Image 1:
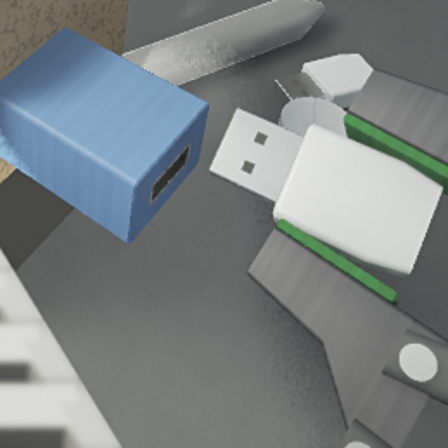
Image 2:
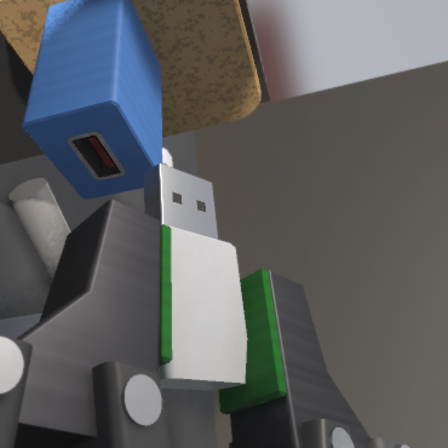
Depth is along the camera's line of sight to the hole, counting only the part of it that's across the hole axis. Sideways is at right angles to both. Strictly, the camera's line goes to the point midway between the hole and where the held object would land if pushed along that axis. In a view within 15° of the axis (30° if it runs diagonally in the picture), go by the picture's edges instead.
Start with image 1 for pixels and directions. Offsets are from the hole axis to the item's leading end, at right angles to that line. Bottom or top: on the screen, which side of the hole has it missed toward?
top
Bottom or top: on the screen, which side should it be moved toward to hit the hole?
bottom
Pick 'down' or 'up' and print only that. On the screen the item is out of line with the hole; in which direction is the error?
up
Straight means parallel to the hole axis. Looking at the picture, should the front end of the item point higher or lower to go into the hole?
higher
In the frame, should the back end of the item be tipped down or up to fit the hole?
down
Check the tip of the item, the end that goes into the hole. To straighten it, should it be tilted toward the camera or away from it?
Away from it
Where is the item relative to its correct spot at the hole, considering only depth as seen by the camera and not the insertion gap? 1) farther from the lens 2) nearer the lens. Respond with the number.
2
